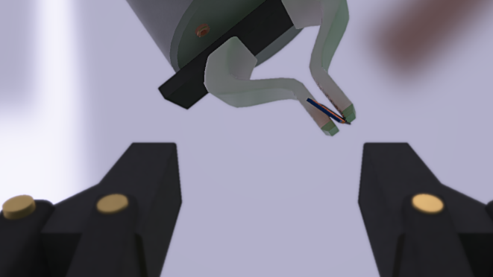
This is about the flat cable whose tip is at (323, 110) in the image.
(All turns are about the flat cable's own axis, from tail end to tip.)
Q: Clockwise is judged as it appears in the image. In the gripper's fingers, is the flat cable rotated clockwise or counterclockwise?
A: Counterclockwise

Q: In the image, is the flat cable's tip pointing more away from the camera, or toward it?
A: Toward
